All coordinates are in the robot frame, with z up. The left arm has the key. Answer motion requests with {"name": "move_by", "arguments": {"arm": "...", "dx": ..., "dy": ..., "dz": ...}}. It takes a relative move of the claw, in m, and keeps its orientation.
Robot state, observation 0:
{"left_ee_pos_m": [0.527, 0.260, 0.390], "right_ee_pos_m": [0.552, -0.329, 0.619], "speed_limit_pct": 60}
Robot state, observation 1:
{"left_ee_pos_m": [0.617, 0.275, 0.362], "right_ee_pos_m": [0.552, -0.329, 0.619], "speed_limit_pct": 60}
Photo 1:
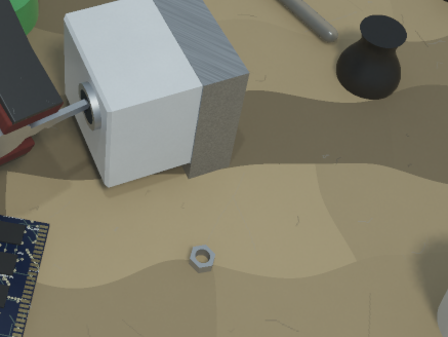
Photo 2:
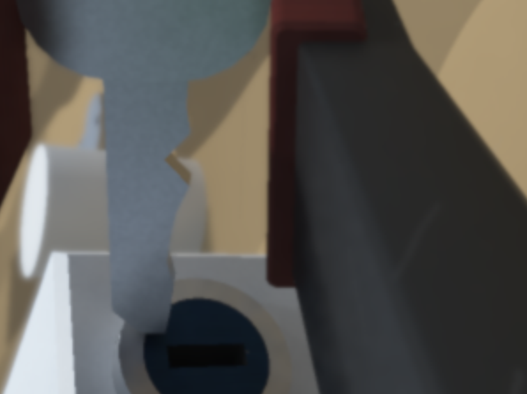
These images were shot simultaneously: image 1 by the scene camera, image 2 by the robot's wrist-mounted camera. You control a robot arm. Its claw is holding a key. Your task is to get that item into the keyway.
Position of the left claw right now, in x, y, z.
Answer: [0.617, 0.275, 0.362]
